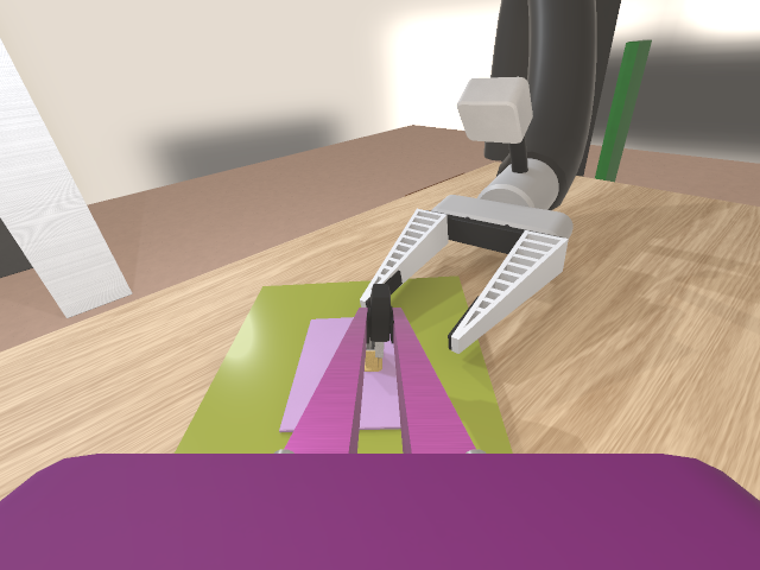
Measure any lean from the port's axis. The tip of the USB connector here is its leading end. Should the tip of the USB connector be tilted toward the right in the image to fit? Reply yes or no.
yes
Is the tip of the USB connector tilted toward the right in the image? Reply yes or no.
no
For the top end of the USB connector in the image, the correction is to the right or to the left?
left
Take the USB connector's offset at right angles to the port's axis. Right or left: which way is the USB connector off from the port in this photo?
It's off to the right.
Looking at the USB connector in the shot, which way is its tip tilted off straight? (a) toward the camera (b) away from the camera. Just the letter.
a
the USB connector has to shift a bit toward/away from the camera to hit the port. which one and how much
away, 19.5 mm
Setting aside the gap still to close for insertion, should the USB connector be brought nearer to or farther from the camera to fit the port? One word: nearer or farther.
farther
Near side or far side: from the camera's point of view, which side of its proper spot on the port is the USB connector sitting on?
Near side
